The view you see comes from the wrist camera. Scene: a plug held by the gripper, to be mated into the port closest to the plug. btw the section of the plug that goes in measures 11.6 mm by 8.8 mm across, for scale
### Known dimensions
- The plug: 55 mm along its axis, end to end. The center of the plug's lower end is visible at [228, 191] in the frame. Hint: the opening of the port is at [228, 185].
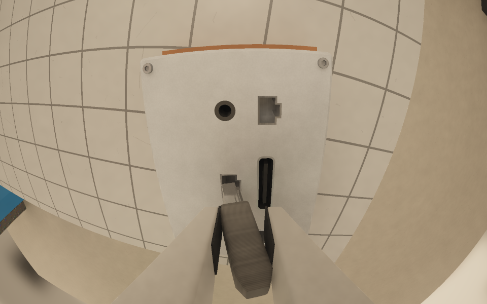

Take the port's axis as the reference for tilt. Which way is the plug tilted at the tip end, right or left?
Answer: Left

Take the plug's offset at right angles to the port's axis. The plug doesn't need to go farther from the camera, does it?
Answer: Yes, it does.

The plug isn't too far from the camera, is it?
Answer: No, it isn't.

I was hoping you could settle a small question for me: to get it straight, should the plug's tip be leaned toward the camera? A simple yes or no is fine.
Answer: No

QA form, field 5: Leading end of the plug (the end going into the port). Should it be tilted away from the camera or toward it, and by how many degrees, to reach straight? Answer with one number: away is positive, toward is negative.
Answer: 6.9°

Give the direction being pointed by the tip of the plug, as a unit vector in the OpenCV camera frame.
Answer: [-0.23, -0.54, 0.81]

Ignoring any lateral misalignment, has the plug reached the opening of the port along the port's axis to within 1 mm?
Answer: No

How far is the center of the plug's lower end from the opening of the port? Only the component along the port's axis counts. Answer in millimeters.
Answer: 7.2 mm

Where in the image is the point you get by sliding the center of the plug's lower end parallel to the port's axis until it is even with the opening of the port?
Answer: [229, 183]

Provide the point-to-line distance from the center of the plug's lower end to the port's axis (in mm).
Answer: 1.1
